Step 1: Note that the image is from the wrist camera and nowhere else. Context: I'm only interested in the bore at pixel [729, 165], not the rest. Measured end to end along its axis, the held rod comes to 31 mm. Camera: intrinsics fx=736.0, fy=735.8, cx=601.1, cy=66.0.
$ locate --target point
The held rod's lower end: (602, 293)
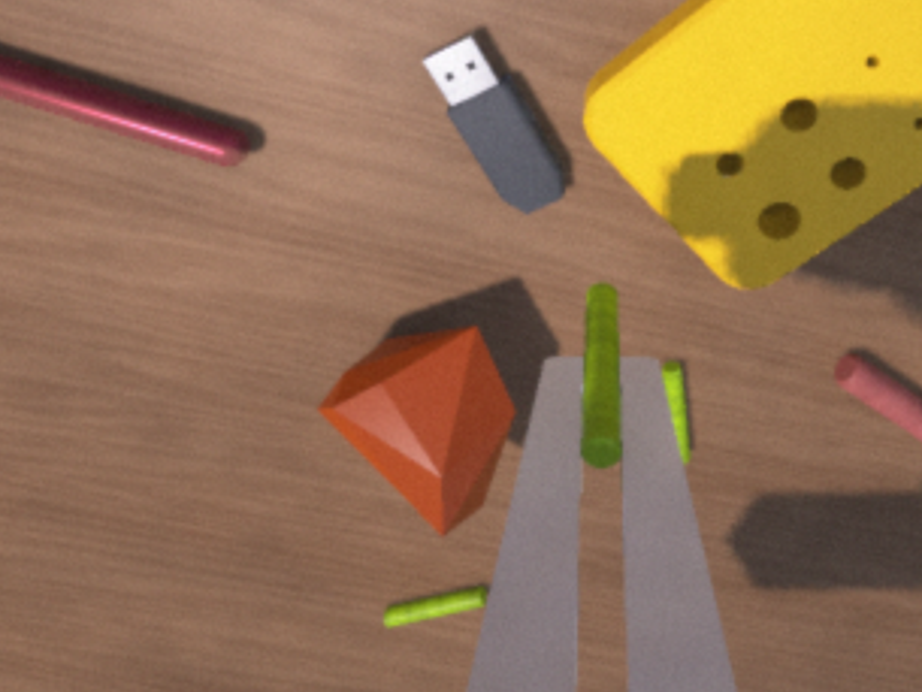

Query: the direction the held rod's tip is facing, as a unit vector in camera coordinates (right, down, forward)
[0.00, -0.35, 0.94]

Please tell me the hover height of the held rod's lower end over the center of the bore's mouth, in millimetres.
40.6 mm

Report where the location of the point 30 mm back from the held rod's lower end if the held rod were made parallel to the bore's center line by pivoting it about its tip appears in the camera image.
(602, 450)

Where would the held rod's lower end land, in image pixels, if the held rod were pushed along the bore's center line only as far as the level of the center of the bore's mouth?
(602, 172)
